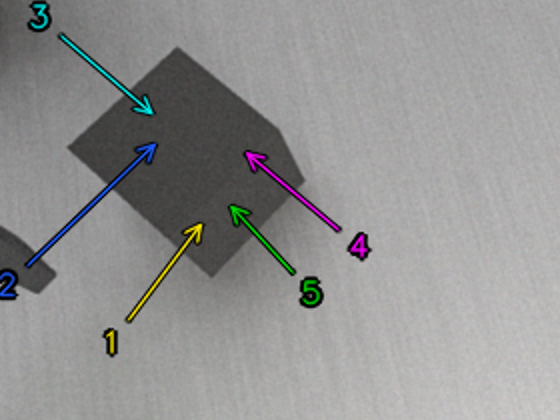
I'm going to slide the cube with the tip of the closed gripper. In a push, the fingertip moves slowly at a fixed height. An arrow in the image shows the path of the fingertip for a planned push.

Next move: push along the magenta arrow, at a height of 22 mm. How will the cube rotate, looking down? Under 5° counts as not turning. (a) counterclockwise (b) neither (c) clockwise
a
